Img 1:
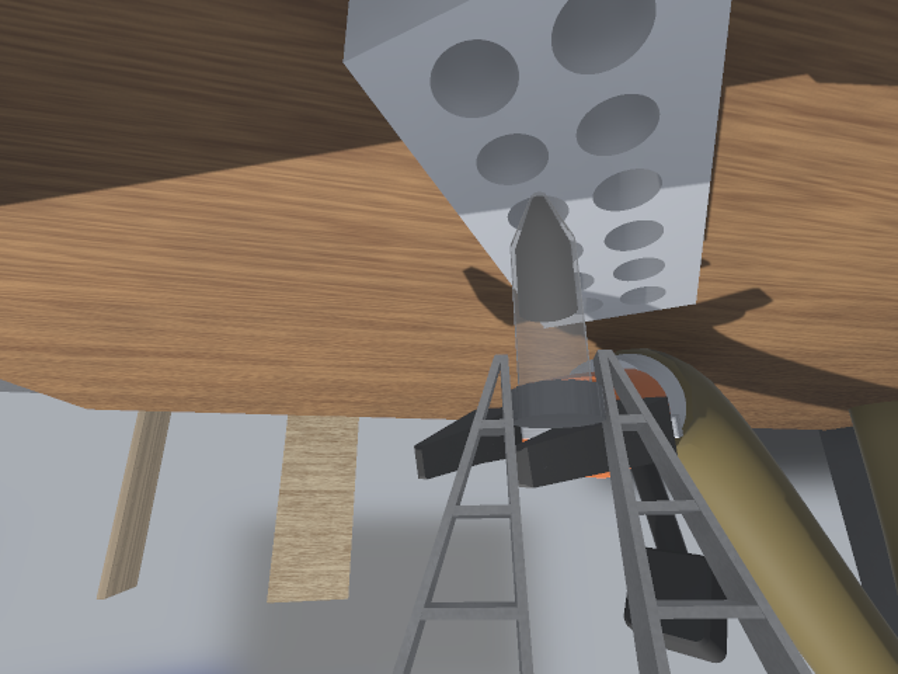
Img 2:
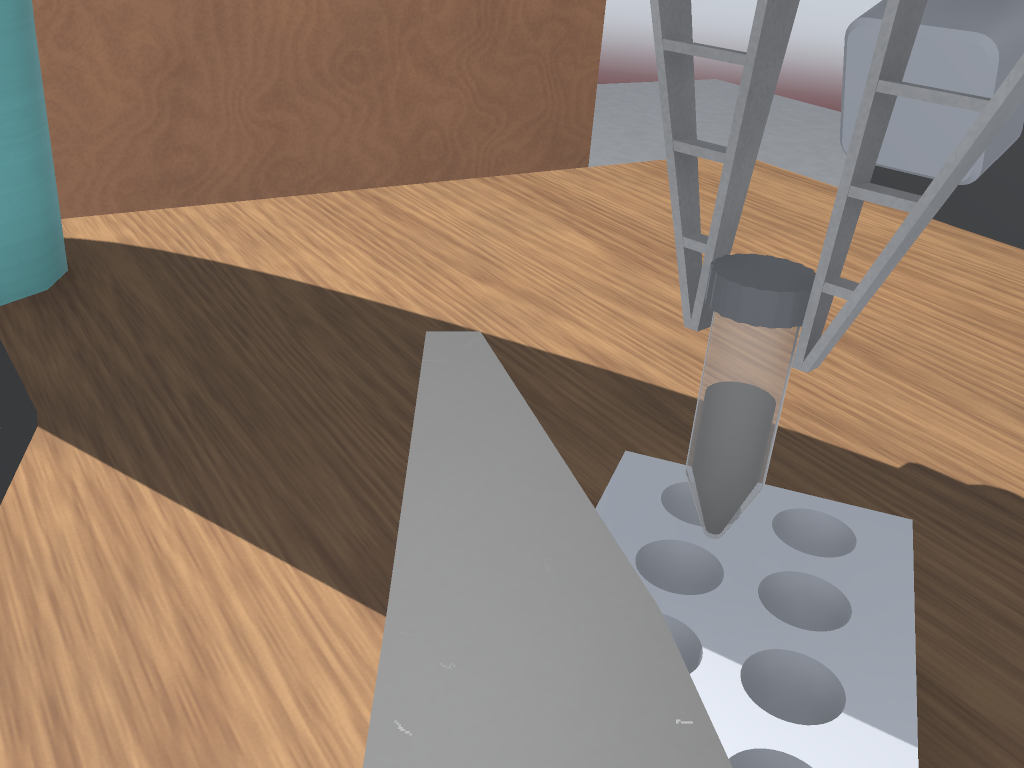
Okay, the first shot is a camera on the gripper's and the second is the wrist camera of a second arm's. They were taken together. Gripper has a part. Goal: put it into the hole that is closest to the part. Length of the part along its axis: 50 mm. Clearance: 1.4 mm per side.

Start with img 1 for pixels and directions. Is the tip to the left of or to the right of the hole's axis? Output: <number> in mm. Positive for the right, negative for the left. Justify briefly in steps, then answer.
Tip at [538, 196], hole at [512, 161]
Gap along the axis ≈ 10.3 mm
Pushed straight in, it lands at [534, 159]
Its miss has a component of 22.9 px to the right
Scale that way ≈ 4.41 px/mm
Offset = 22.9 / 4.41 = 5.2 mm
Answer: 5.2
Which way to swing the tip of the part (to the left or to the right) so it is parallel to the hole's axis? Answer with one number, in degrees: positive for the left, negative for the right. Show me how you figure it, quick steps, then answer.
Tip at [538, 196]
50 mm back along its center line: [557, 420]
If it were straight, that would be at [557, 420]
The difference has a component of 0.0 px to the left
At about 5.49 px/mm, that's 0.0 / 5.49 = 0.0 mm
Its back end leans asin(0.0 / 50) = 0° that way
Answer: 0
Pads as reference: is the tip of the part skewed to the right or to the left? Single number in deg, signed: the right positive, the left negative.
1
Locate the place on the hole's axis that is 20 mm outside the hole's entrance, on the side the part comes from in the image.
[517, 235]
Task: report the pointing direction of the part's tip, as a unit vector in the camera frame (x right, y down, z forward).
[-0.01, -0.94, 0.33]
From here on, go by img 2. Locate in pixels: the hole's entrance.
[679, 566]
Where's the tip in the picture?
[713, 533]
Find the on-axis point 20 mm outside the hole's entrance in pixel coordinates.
[696, 476]
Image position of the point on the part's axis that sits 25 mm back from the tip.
[737, 412]
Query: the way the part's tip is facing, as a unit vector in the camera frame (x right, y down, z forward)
[-0.07, 0.89, 0.45]
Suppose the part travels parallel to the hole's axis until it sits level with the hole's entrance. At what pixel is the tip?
[703, 578]
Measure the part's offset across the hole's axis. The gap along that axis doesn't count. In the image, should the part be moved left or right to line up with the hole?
Left
